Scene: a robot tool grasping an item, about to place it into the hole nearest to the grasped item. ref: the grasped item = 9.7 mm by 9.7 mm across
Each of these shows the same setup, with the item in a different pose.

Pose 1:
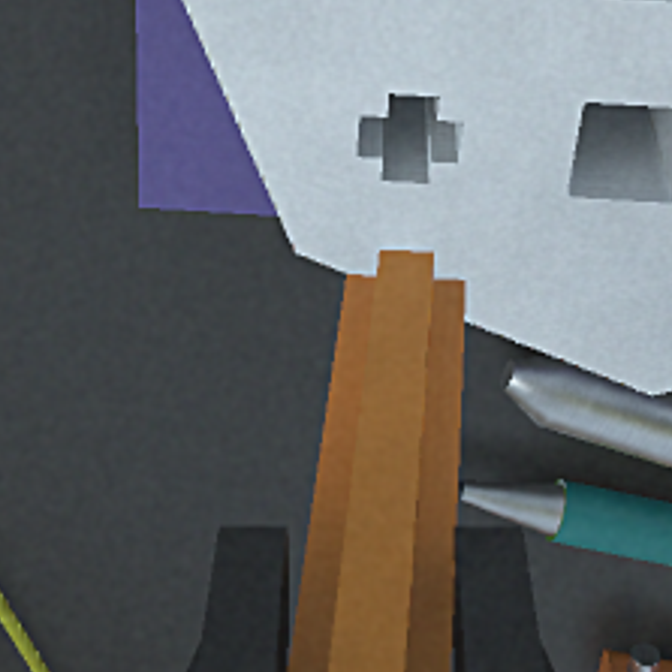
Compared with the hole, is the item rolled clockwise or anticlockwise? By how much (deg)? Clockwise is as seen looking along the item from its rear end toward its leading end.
Anticlockwise, 4°
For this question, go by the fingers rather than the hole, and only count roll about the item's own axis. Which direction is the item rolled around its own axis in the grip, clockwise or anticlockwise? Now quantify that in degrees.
0°

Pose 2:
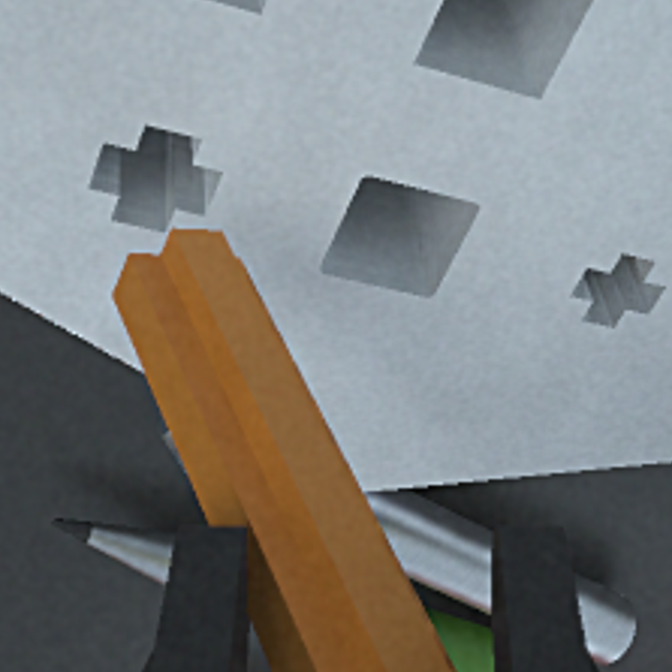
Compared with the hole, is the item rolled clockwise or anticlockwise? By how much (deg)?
Clockwise, 2°
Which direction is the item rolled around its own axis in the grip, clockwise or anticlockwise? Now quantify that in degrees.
Clockwise, 25°

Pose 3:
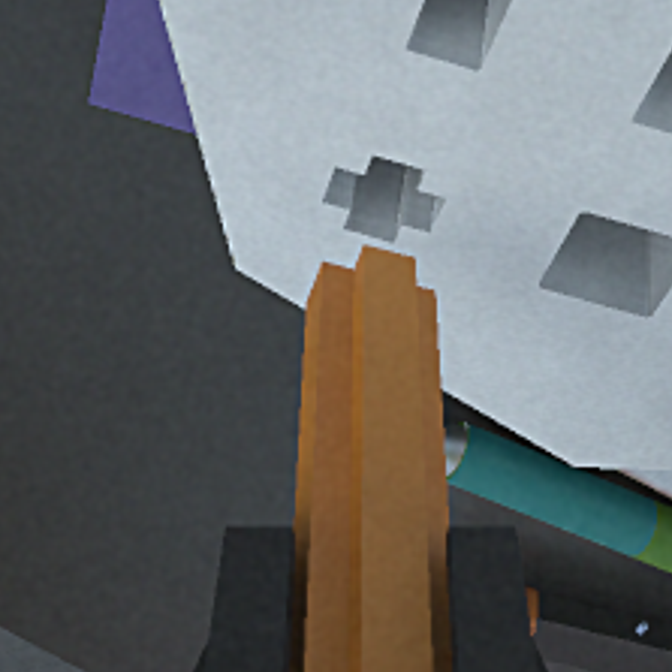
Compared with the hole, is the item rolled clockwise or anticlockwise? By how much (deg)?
Clockwise, 2°
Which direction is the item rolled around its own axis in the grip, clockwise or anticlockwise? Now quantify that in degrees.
Clockwise, 18°

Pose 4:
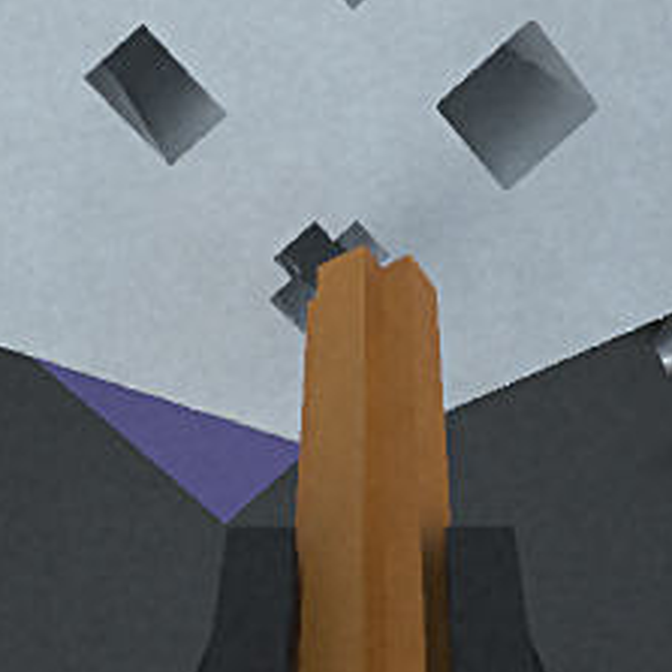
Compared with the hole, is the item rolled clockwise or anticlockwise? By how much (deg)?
Clockwise, 6°
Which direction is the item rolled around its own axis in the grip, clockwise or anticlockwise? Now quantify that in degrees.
Anticlockwise, 31°

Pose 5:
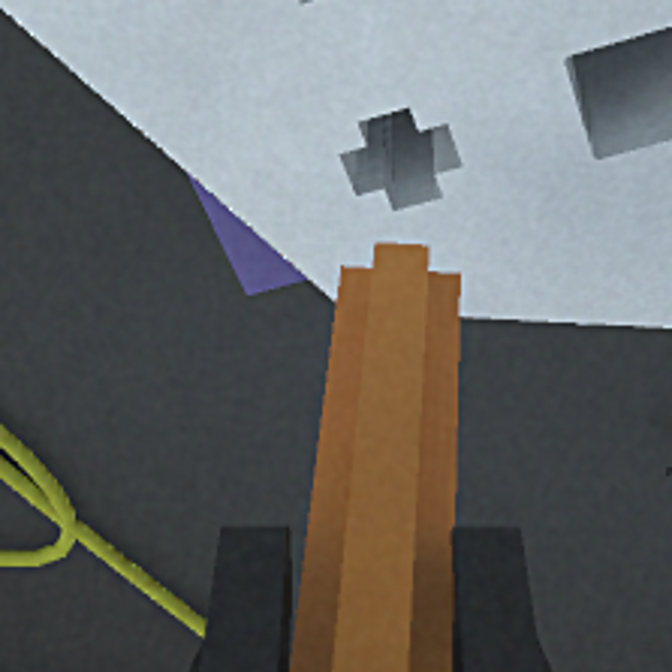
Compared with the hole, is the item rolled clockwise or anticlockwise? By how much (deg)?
Clockwise, 20°
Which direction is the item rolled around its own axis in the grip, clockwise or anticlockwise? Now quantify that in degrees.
Clockwise, 2°

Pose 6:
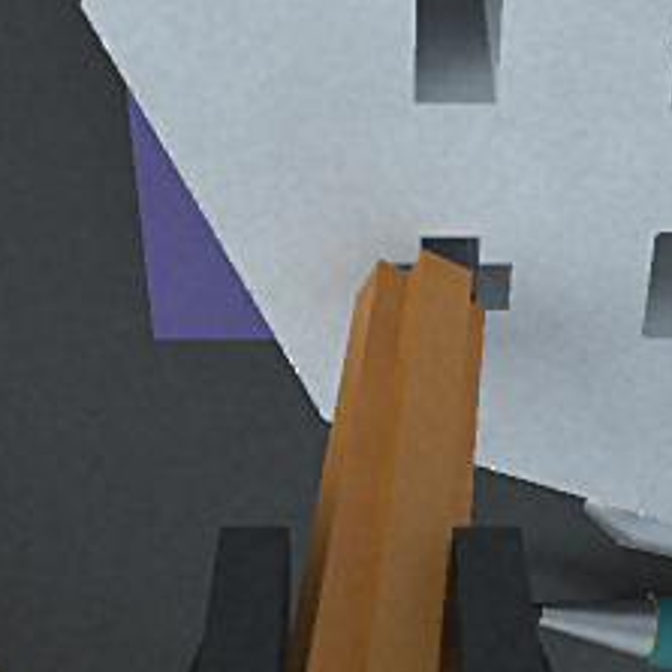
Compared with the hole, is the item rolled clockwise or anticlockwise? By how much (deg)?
Clockwise, 26°
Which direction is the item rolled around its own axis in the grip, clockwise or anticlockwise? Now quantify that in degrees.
Clockwise, 26°

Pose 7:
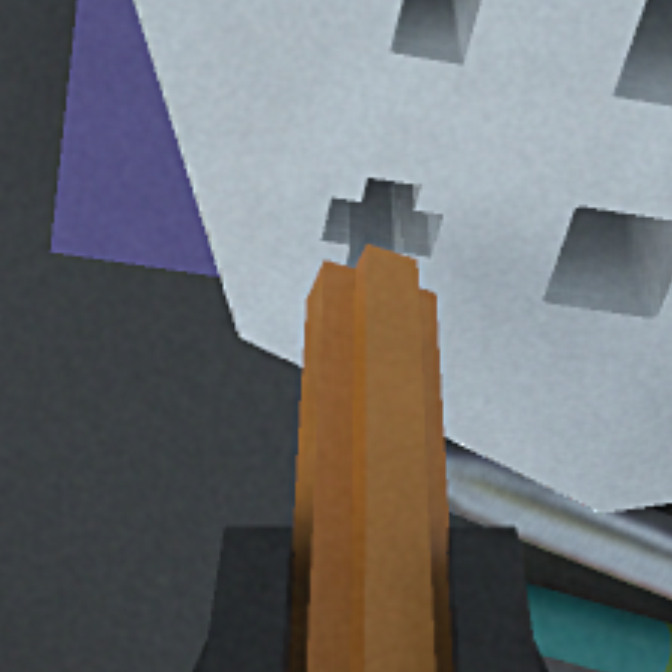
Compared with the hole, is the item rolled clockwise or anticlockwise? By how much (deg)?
Clockwise, 9°
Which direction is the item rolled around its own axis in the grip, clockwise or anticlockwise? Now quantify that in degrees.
Clockwise, 20°

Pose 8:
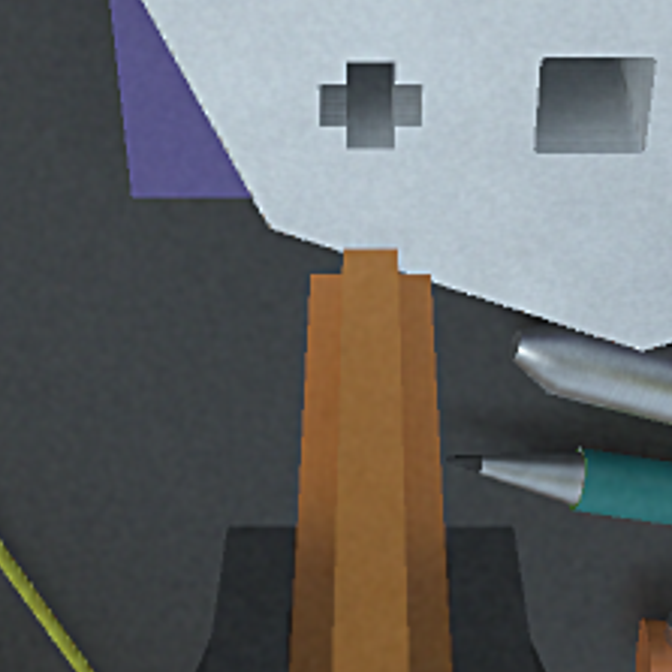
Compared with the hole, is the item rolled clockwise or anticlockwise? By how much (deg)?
0°
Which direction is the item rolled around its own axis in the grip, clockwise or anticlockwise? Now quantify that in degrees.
0°
